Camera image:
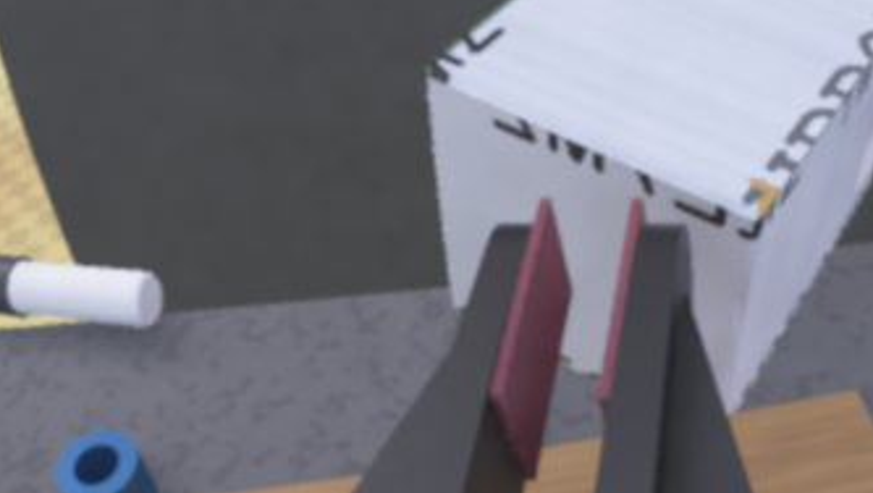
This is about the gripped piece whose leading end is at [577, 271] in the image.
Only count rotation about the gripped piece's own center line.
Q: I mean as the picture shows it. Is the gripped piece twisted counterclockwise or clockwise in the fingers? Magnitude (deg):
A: clockwise, 6.9 degrees
